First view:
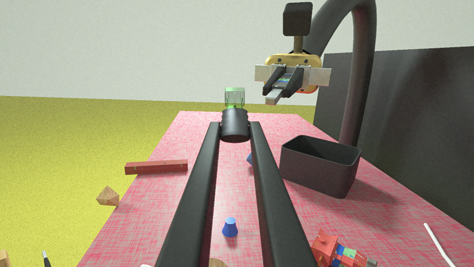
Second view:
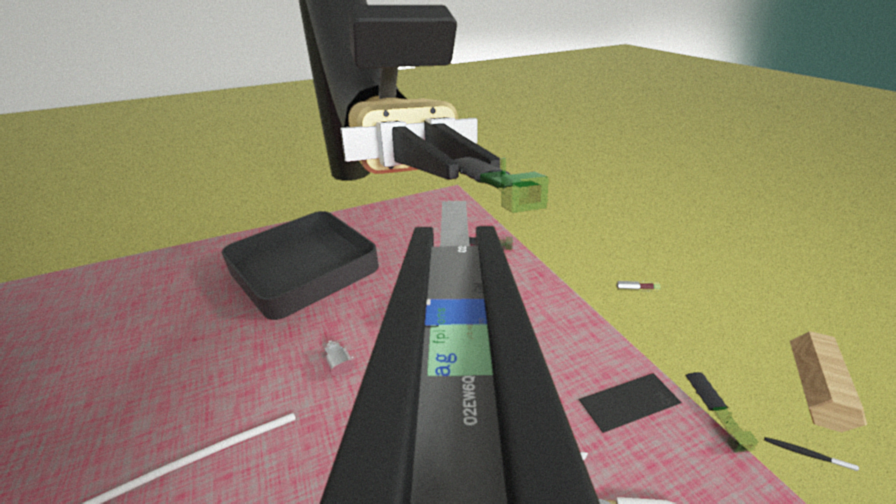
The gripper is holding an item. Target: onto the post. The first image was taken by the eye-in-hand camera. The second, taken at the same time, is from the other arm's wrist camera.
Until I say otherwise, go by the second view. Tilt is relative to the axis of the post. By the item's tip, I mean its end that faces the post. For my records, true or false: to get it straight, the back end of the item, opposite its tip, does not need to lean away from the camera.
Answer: True
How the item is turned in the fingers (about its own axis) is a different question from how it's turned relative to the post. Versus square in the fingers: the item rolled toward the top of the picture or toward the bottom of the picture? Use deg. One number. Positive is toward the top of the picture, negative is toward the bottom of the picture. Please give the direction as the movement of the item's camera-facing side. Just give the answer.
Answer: 0.0
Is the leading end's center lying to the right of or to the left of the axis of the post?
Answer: right
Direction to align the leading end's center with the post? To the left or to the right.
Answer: left
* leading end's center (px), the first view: (234, 95)
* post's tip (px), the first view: (270, 101)
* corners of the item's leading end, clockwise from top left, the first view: (225, 87), (244, 87), (244, 102), (225, 102)
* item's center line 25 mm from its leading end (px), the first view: (234, 107)
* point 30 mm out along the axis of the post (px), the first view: (261, 112)
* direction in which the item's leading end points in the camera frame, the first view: [-0.01, -0.49, 0.87]
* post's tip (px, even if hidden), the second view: (454, 207)
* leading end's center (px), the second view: (530, 194)
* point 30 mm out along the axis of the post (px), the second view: (453, 179)
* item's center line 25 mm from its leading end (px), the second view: (500, 180)
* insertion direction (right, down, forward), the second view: [-0.01, 0.49, -0.87]
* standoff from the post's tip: 3.1 mm
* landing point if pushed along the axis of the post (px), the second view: (531, 198)
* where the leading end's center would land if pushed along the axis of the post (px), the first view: (236, 94)
